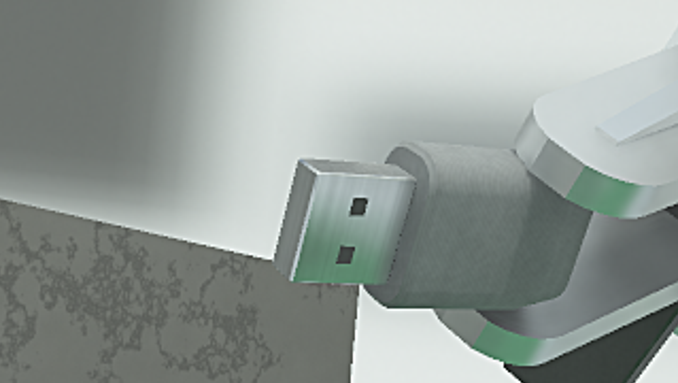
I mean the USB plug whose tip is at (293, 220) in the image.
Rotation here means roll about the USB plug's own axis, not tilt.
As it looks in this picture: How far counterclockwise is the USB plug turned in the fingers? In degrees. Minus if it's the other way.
17
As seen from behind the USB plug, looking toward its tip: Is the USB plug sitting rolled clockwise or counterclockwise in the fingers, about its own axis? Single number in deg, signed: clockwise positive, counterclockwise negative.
17
